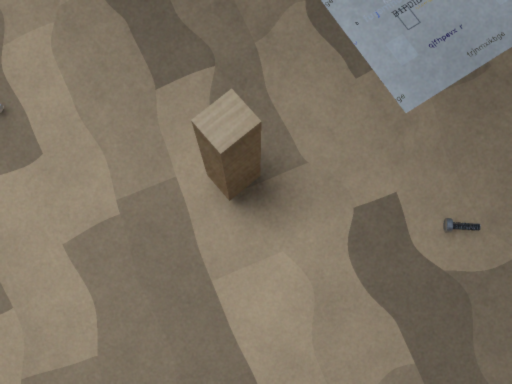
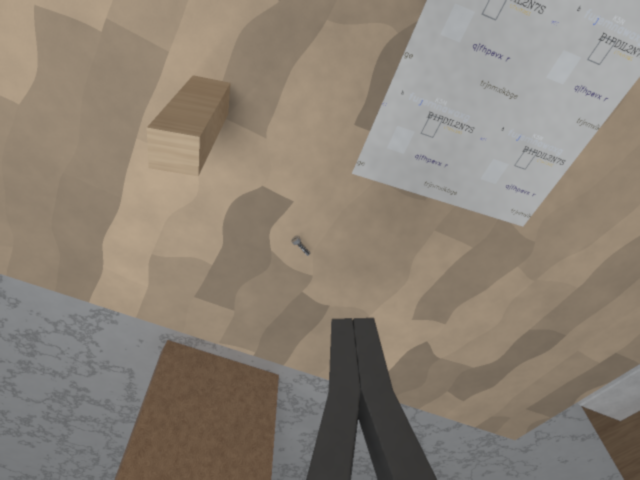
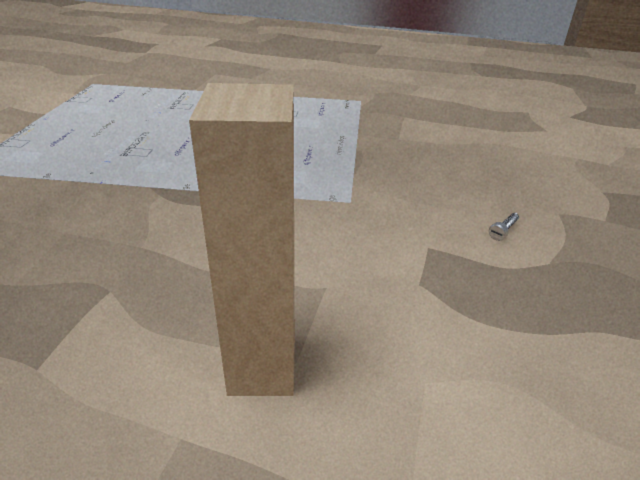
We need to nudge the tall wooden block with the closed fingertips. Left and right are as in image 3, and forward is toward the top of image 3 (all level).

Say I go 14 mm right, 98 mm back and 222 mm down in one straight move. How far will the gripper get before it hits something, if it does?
About 189 mm
